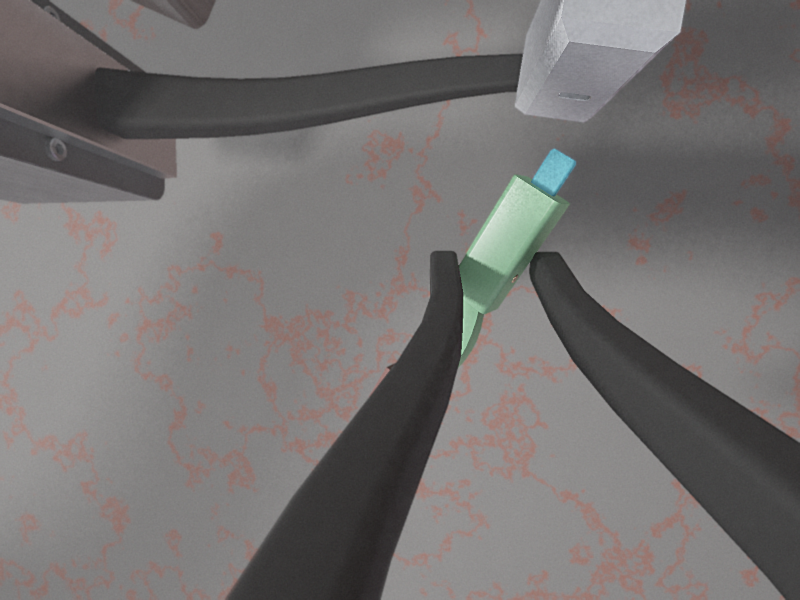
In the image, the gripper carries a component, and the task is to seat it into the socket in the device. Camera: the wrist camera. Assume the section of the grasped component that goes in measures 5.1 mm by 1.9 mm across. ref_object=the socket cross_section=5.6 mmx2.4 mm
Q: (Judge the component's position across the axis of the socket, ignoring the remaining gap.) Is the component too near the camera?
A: Yes

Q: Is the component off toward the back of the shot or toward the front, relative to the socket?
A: Toward the front

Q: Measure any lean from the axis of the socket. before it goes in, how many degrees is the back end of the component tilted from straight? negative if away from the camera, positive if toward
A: -19°

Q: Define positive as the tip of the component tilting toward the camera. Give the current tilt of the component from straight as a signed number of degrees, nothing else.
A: 19

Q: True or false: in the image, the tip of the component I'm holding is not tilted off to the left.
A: True

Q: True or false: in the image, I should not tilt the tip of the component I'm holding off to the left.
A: False

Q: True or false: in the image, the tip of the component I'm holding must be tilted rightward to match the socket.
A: False
